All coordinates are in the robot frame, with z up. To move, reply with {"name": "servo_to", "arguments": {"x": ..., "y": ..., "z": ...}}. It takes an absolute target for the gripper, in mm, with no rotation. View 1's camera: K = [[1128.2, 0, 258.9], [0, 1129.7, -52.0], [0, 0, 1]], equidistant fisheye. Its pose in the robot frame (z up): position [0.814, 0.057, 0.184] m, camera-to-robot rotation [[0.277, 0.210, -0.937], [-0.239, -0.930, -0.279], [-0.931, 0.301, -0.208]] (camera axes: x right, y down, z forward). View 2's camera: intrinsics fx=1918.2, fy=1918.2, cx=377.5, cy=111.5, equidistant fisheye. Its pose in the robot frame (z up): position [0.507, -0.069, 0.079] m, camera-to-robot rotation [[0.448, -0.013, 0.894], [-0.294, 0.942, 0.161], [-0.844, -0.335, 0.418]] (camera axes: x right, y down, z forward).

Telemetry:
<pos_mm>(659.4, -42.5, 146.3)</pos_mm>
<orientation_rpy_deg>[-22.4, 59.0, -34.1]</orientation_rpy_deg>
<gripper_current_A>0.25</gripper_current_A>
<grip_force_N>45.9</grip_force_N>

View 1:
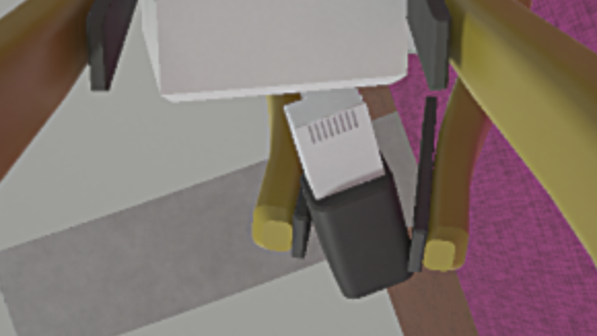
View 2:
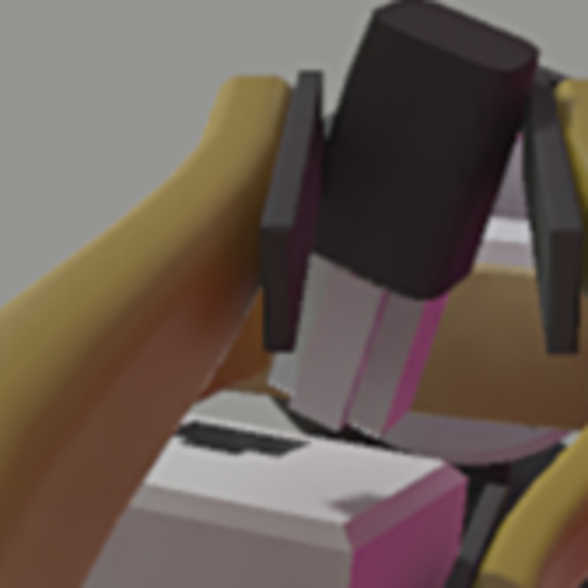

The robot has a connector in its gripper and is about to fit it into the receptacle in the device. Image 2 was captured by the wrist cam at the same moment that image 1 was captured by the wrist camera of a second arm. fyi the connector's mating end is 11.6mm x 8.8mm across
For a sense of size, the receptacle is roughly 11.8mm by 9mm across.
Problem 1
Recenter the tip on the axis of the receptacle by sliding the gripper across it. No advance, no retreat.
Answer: {"name": "servo_to", "arguments": {"x": 665.6, "y": -39.3, "z": 160.0}}
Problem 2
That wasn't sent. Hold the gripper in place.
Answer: {"name": "servo_to", "arguments": {"x": 659.4, "y": -42.5, "z": 146.3}}
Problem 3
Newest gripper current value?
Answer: 0.25 A
